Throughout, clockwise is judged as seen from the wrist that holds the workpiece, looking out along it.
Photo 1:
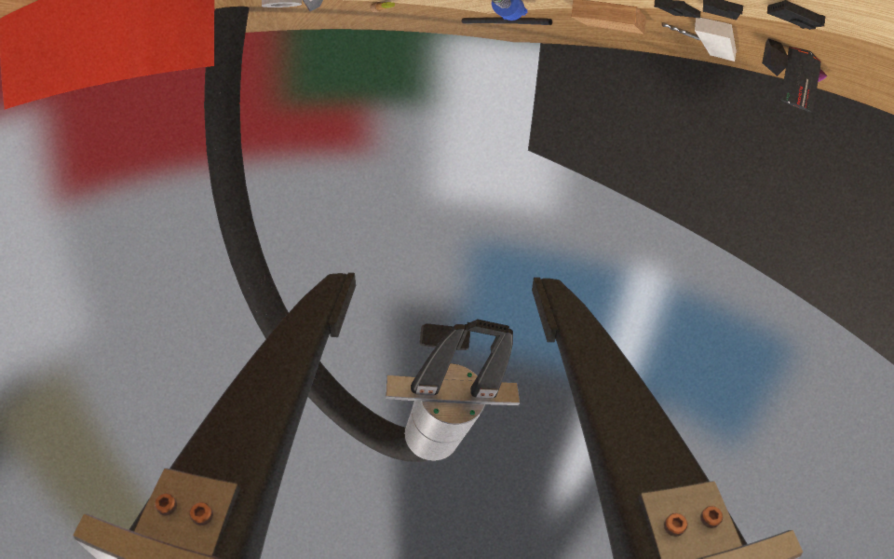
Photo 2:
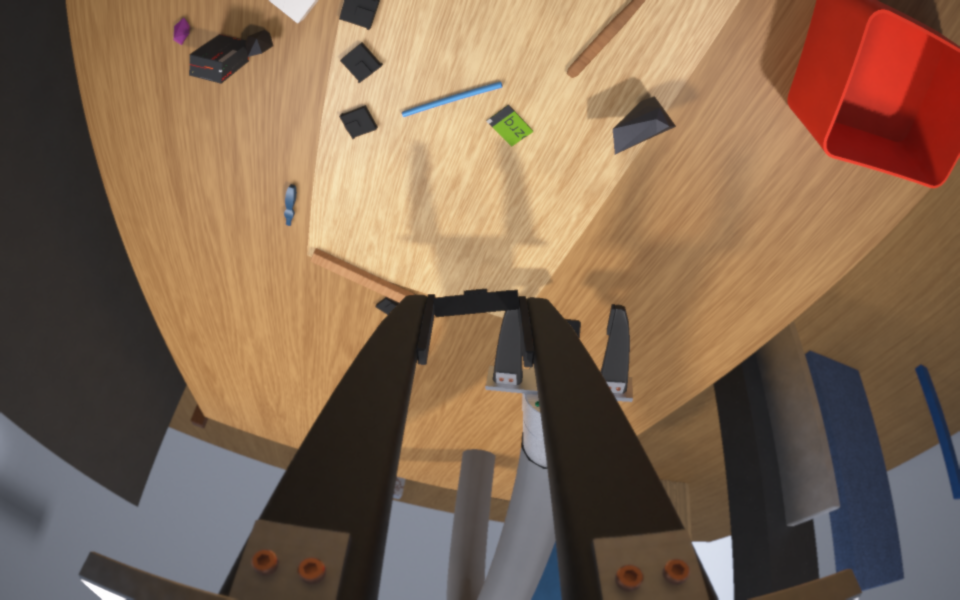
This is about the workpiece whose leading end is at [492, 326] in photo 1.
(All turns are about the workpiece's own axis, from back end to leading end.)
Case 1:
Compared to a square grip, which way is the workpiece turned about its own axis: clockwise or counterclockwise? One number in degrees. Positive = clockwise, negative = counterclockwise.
-7
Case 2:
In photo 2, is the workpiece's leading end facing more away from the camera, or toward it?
away
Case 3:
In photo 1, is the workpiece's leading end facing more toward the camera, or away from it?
toward
